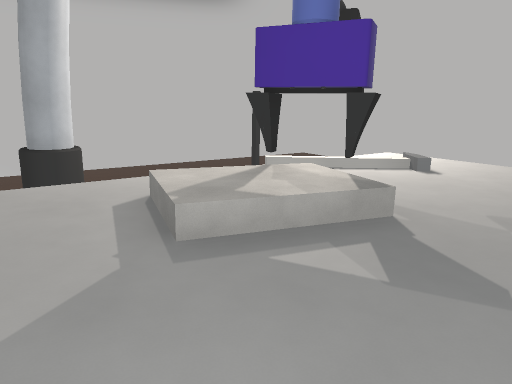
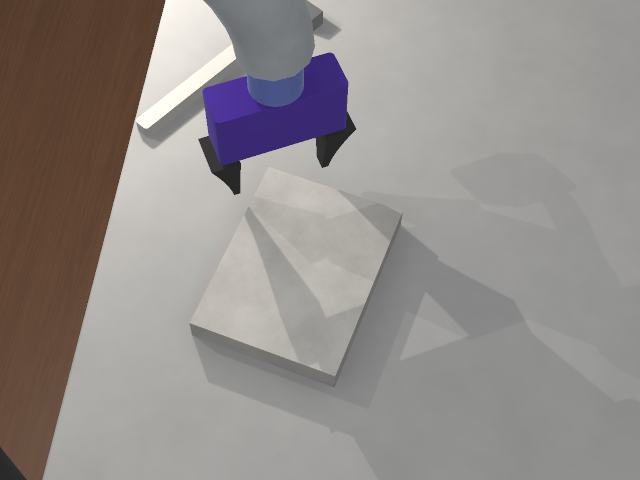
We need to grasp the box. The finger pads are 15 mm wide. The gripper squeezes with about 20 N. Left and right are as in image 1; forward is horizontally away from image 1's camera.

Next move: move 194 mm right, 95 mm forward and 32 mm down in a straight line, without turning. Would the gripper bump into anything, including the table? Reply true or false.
false
